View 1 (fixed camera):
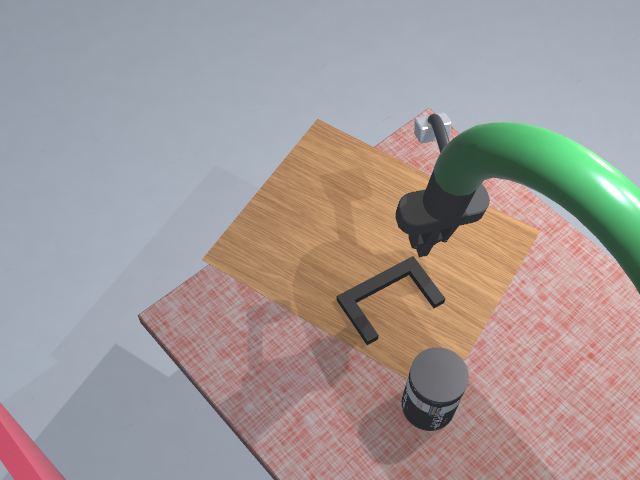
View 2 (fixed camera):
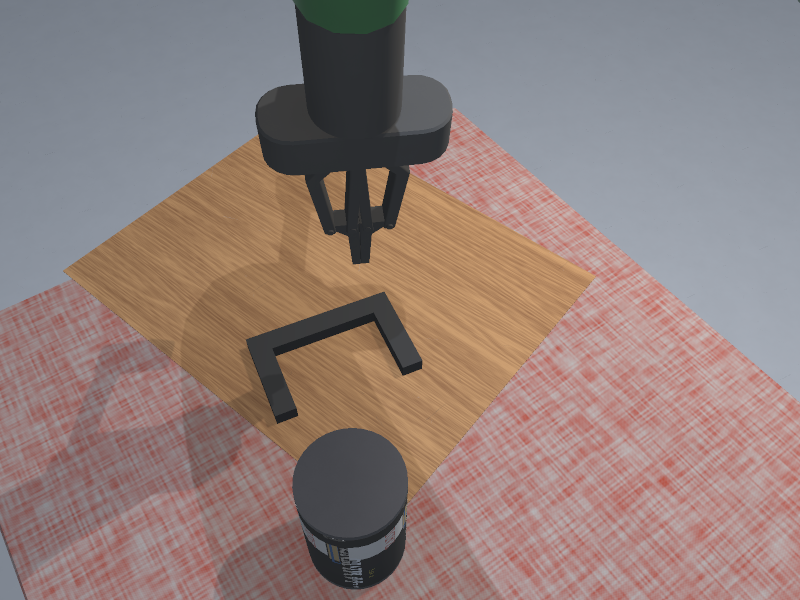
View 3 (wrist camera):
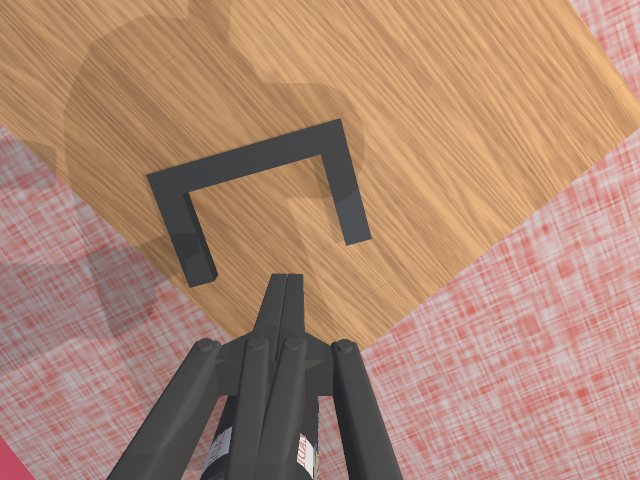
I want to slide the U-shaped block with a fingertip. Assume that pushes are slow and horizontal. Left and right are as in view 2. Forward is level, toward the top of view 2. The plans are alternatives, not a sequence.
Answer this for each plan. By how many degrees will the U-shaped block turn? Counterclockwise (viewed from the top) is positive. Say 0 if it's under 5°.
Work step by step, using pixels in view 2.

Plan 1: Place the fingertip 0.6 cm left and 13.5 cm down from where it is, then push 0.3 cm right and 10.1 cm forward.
Center of mass: [328, 343]
Path: [358, 355] to [365, 268]
Looking along the push, its line passes 2.8 cm right of the center of mass.
Pushing on the right turns it counterclockwise.
Answer: 30

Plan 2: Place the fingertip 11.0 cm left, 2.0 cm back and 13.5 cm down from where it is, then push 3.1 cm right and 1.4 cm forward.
Center of mass: [328, 343]
Path: [238, 375] to [275, 361]
The line of the push goes through the center of mass.
That leaves almost no lever to turn it.
Answer: 0
